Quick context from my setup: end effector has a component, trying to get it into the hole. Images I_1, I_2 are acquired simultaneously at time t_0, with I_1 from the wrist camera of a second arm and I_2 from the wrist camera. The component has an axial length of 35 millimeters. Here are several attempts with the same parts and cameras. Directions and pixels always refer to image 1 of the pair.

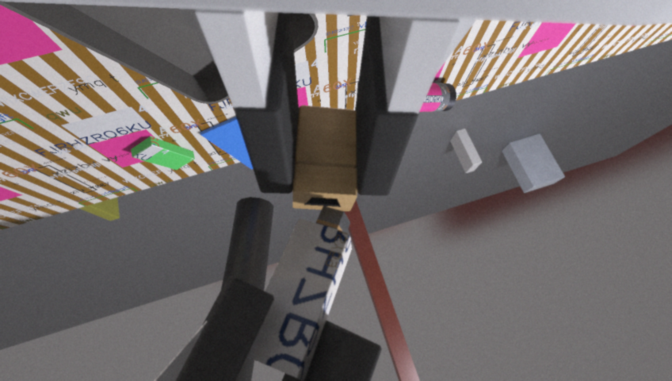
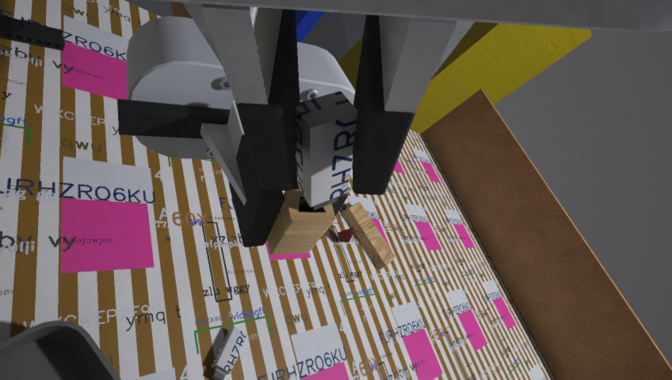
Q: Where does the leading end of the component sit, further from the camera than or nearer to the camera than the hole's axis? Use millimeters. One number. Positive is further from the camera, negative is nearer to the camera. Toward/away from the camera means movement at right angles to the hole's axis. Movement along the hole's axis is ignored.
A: 0.4
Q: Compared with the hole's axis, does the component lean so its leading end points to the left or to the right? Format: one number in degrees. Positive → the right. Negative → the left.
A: 19
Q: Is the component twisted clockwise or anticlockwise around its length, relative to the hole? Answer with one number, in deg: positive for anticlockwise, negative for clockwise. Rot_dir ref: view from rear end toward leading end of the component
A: 13
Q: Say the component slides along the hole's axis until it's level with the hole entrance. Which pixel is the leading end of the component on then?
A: [334, 202]
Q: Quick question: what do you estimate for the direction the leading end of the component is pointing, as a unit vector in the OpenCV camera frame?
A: [0.34, -0.81, 0.49]

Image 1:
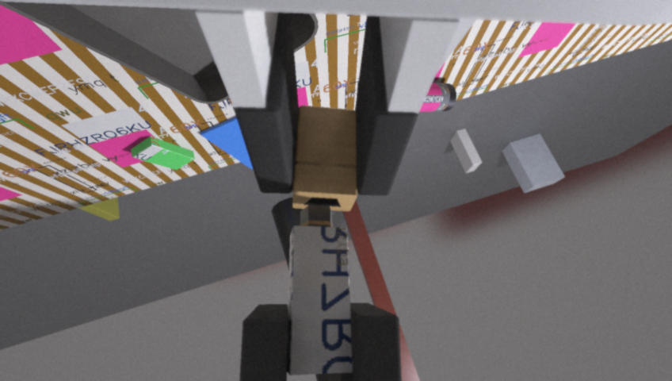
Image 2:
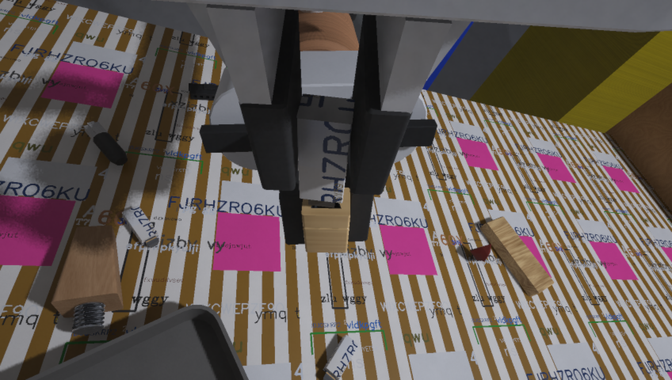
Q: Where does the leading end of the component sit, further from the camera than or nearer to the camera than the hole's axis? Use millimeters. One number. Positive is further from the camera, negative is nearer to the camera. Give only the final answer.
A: 0.9
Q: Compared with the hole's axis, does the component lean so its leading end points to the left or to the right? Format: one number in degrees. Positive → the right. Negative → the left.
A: -2
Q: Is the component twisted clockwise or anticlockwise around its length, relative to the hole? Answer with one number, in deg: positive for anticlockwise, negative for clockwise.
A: -5
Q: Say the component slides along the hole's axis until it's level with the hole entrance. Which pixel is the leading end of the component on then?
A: [318, 203]
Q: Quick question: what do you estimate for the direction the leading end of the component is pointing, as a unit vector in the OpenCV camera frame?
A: [-0.02, -0.92, 0.39]

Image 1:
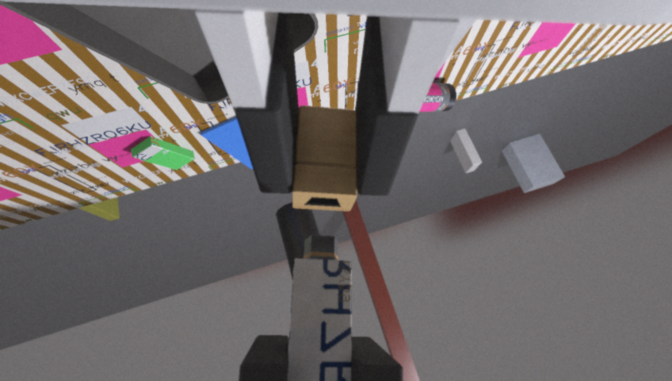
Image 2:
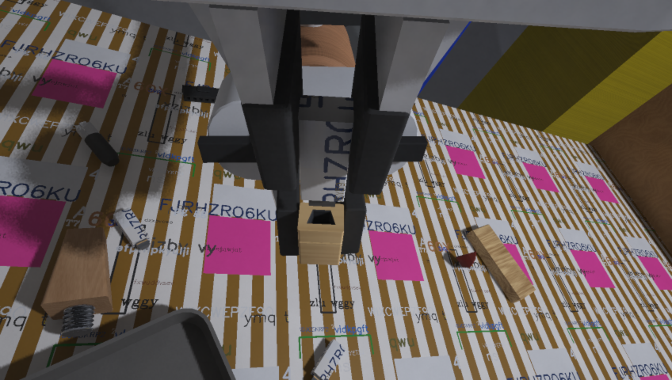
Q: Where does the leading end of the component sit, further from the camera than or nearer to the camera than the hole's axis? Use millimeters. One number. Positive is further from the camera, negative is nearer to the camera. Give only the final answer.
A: 0.0
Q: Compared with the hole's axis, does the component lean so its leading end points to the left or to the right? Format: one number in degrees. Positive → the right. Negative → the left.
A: 0
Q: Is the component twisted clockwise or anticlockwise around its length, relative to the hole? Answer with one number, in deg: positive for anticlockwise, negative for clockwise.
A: 0
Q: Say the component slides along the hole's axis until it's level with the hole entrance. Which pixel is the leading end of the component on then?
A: [323, 202]
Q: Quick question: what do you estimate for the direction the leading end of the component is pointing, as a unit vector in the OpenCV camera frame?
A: [0.02, -0.92, 0.39]
